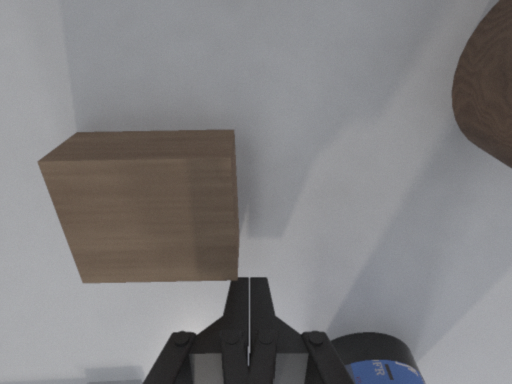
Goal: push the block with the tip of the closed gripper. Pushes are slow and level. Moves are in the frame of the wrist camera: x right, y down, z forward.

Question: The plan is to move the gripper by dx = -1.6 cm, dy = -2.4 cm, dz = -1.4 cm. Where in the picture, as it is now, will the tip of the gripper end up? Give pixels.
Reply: (204, 244)

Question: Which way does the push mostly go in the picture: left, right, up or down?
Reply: up

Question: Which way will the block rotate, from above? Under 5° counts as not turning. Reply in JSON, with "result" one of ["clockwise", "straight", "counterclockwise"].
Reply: {"result": "counterclockwise"}

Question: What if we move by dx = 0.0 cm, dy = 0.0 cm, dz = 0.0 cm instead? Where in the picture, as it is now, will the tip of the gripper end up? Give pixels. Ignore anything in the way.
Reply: (249, 299)

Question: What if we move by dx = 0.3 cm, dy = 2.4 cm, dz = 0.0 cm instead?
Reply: (255, 360)
